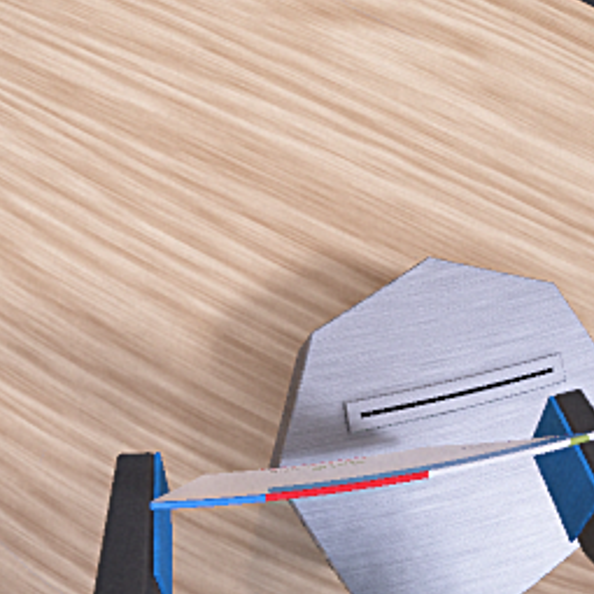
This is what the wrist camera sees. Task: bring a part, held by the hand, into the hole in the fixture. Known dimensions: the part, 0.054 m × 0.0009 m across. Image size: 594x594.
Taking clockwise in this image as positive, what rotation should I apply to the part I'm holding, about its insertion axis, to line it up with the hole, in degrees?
-3°
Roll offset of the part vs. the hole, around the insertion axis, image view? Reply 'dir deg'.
cw 3
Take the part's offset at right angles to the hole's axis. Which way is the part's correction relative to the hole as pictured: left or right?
Right
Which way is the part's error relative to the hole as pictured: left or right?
Left
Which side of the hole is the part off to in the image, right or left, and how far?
Left, 38.5 mm
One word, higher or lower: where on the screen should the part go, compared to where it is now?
higher
